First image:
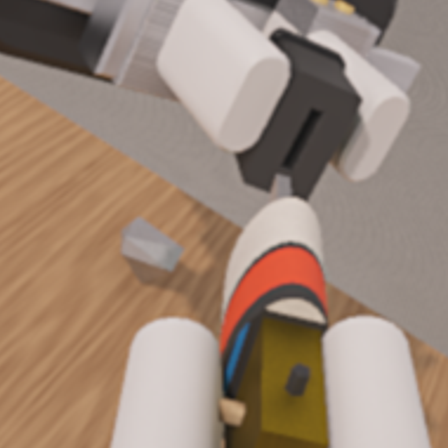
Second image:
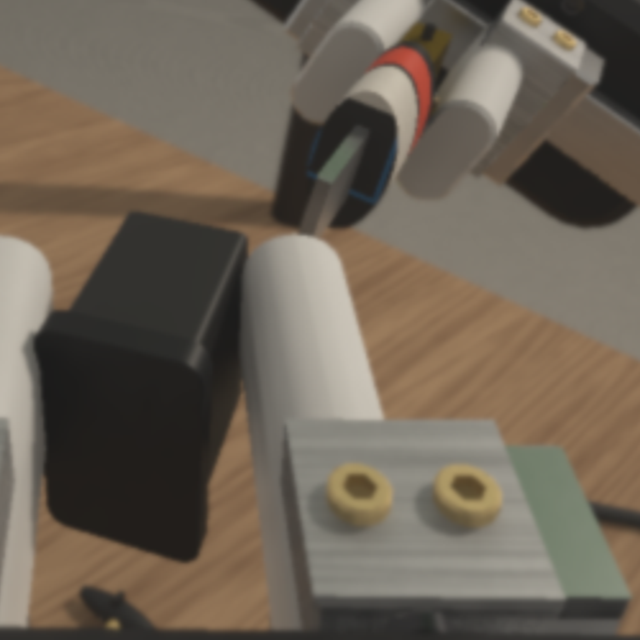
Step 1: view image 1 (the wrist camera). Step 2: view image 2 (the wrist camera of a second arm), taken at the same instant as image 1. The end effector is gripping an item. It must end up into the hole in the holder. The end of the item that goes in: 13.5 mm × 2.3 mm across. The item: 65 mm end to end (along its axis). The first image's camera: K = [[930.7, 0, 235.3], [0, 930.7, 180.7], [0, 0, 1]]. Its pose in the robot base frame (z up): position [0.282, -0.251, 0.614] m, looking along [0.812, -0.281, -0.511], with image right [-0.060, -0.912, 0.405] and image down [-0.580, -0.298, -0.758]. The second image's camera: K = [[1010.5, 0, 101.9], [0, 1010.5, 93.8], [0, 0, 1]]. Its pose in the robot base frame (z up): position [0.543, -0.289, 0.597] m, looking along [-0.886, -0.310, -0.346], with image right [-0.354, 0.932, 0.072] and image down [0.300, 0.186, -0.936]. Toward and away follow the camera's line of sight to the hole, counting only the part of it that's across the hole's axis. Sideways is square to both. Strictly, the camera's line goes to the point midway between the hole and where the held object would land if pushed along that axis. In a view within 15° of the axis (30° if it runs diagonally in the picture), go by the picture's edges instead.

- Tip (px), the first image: [272, 208]
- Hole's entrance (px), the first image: [301, 141]
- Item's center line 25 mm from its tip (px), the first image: [272, 292]
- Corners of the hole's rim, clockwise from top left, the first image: [312, 109], [323, 113], [291, 171], [280, 167]
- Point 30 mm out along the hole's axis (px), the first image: [335, 212]
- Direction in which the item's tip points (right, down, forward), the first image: [0.04, -0.47, 0.88]
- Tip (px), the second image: [312, 216]
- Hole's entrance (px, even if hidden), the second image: [185, 307]
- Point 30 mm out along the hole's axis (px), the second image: [245, 180]
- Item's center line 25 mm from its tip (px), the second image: [361, 149]
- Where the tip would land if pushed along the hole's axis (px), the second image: [265, 349]
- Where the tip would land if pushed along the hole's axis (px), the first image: [248, 138]
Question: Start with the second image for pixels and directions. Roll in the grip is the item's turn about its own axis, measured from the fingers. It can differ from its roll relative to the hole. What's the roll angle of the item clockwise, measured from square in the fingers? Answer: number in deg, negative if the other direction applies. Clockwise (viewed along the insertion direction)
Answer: 16
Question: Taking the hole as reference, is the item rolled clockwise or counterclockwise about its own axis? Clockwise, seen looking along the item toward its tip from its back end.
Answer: Counterclockwise
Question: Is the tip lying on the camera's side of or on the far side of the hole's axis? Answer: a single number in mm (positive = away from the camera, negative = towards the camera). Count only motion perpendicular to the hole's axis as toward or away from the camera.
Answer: 0.9
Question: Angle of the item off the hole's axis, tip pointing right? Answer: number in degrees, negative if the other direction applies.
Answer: -9
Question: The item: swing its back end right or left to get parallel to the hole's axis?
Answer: Left
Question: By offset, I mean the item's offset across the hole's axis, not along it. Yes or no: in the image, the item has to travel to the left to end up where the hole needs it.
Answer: Yes
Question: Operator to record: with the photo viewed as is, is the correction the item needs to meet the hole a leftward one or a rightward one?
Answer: Leftward
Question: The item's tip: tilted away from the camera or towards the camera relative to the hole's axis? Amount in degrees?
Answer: Towards, 3°
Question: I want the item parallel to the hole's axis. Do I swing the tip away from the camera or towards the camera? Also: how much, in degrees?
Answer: Away, 3°
